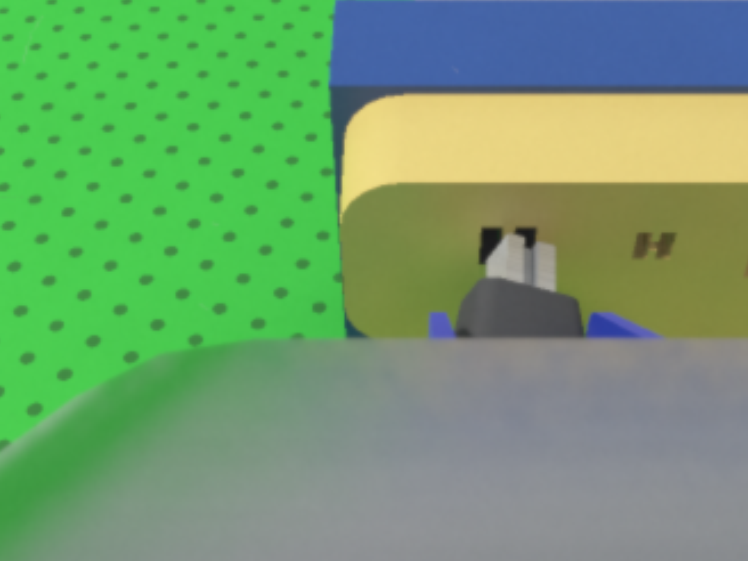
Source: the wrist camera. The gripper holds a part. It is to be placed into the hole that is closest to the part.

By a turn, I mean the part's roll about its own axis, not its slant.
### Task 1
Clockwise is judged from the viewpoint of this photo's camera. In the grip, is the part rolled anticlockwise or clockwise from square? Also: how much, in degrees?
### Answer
19° clockwise

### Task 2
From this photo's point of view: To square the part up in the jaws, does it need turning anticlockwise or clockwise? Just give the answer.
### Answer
Anticlockwise
